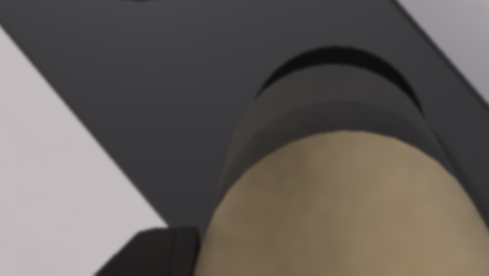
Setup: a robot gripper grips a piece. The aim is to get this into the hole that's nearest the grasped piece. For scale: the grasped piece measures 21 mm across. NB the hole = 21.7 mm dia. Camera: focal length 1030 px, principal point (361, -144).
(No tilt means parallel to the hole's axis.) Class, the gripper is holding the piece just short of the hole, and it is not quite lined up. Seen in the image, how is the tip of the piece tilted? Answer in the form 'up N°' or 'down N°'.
up 4.4°

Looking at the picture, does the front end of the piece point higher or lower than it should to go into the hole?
higher

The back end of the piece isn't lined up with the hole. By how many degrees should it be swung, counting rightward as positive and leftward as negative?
-2.6°
